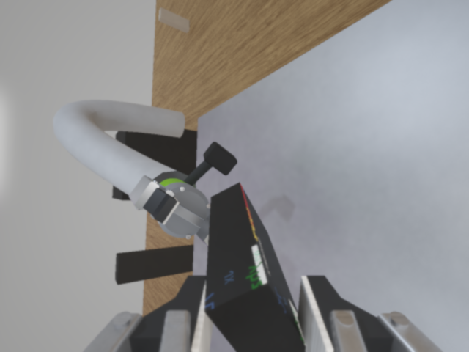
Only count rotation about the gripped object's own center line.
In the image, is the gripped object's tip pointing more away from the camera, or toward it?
away
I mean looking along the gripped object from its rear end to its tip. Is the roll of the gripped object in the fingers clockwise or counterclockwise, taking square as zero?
counterclockwise
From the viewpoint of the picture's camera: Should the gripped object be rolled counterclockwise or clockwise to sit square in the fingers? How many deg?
clockwise, 27 degrees
